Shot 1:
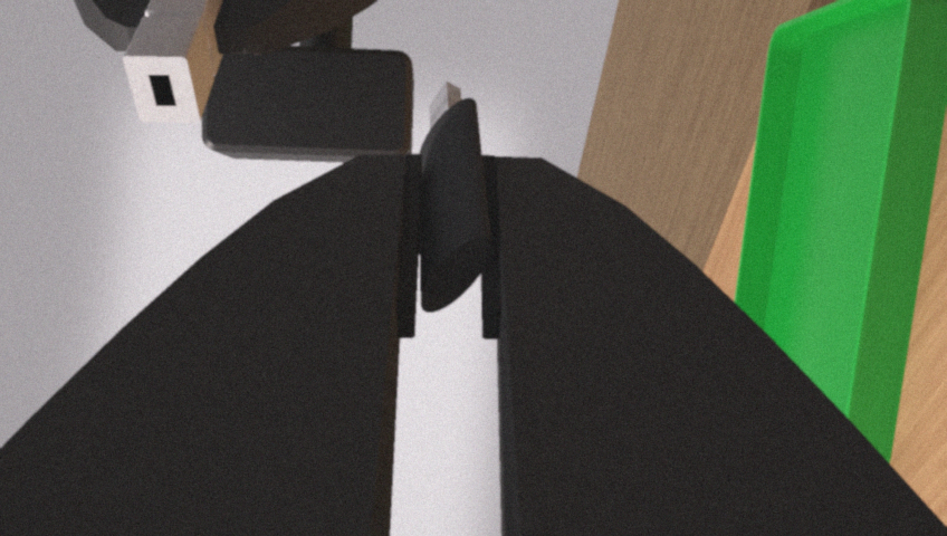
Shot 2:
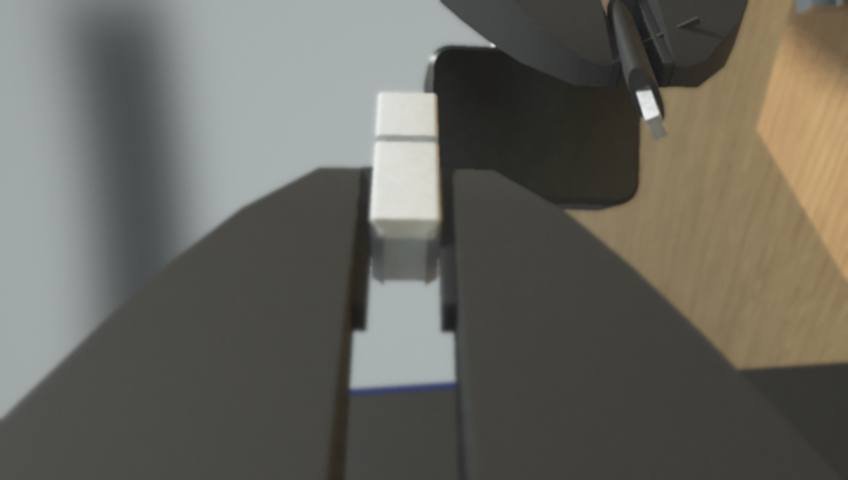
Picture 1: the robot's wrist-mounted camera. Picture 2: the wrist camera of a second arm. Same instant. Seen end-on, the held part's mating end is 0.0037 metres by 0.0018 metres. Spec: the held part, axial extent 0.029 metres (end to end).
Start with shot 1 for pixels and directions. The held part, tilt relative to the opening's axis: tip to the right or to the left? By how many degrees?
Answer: 2° left

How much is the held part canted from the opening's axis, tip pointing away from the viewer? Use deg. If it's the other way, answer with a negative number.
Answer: 3

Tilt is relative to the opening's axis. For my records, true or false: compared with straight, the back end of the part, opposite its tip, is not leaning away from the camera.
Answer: True

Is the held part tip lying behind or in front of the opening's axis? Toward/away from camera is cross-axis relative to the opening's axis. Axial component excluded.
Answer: In front

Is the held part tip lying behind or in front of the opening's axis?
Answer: In front

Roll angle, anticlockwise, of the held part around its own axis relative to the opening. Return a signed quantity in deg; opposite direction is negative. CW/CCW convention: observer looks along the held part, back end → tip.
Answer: -31

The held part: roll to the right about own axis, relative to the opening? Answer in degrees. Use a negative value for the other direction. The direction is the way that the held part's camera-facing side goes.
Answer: 31

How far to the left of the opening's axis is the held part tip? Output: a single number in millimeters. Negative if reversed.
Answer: -30.2

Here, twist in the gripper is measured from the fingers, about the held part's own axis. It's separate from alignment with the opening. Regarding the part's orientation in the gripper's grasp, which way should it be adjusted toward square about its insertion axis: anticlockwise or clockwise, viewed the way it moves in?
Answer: Anticlockwise

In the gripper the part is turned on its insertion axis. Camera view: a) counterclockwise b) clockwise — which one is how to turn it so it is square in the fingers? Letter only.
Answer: a
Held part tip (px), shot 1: [444, 96]
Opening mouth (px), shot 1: [162, 90]
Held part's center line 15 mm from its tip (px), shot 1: [449, 177]
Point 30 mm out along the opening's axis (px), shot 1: [85, 280]
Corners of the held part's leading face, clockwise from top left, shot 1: [446, 80], [460, 87], [443, 112], [429, 105]
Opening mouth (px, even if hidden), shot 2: [407, 123]
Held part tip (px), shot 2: [656, 127]
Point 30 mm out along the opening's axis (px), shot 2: [409, 7]
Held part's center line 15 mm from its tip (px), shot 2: [637, 71]
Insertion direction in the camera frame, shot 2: [0.01, 0.68, -0.73]
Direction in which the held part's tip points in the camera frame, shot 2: [-0.04, 0.64, -0.76]
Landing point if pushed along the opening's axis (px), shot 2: [661, 141]
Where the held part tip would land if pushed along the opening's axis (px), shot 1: [445, 82]

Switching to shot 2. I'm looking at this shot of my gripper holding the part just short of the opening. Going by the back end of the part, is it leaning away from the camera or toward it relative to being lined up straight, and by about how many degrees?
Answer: Away from the camera, 3°

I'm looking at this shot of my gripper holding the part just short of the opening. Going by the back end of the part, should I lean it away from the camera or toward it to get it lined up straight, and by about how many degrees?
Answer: Toward the camera, 3°

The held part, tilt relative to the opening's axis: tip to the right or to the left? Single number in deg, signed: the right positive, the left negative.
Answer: -2

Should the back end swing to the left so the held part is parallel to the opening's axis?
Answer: Yes
